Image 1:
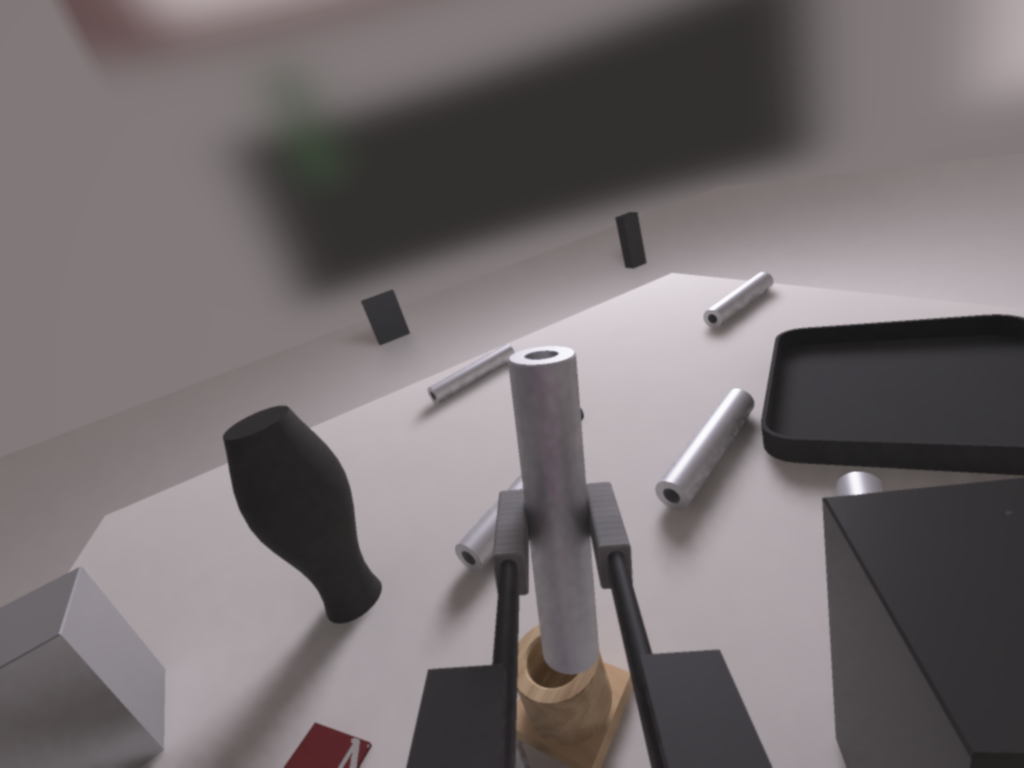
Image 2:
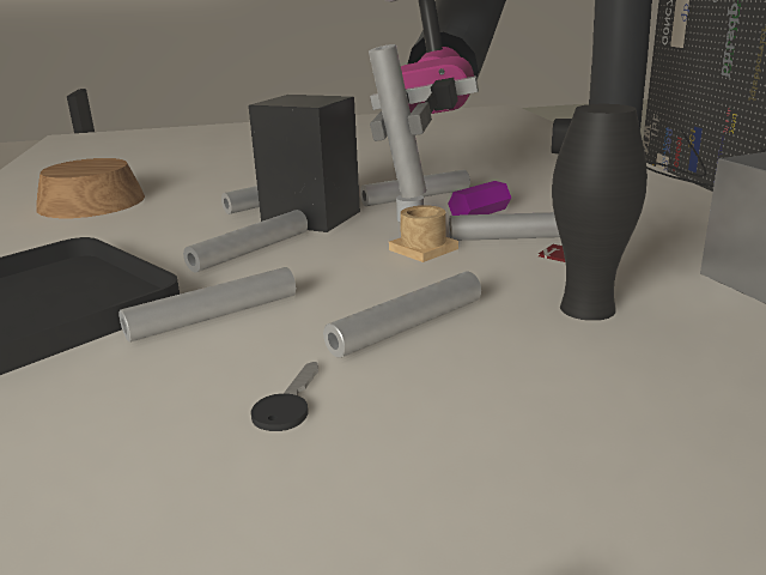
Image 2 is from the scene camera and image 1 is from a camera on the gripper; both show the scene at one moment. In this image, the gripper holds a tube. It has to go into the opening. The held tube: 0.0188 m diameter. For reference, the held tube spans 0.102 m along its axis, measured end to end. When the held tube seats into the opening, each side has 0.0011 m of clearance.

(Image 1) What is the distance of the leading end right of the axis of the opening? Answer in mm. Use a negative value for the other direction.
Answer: 6.3

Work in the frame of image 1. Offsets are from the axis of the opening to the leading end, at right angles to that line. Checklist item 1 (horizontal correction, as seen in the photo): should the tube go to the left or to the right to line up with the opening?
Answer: Left

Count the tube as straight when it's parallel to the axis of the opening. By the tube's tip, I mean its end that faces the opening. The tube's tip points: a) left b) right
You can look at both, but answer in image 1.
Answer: a

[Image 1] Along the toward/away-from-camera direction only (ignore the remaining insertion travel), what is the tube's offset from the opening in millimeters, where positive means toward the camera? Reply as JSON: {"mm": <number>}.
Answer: {"mm": 8.8}

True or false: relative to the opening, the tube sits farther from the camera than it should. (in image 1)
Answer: False

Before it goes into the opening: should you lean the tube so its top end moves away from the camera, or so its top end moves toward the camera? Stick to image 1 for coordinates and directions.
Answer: toward

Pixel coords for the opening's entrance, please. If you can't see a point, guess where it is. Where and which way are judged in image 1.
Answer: (554, 657)

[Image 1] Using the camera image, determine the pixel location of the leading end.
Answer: (570, 649)

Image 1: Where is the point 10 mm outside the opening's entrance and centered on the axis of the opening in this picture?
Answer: (547, 638)

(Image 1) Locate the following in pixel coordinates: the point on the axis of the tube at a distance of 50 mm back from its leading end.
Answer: (557, 519)

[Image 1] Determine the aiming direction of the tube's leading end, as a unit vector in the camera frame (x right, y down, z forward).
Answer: [0.11, 0.95, 0.29]

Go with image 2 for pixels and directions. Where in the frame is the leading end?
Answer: (413, 192)

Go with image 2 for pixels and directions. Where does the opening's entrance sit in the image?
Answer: (422, 211)

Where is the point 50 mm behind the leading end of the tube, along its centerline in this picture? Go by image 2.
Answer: (399, 125)

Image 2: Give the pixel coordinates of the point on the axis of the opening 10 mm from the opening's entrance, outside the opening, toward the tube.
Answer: (422, 198)

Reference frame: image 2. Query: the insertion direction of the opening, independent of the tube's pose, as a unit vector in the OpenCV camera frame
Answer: [0.04, 0.92, 0.40]

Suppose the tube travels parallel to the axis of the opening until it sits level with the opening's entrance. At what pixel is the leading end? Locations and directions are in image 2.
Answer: (414, 208)

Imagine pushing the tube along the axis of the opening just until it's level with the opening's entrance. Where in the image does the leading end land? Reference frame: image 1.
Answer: (578, 672)
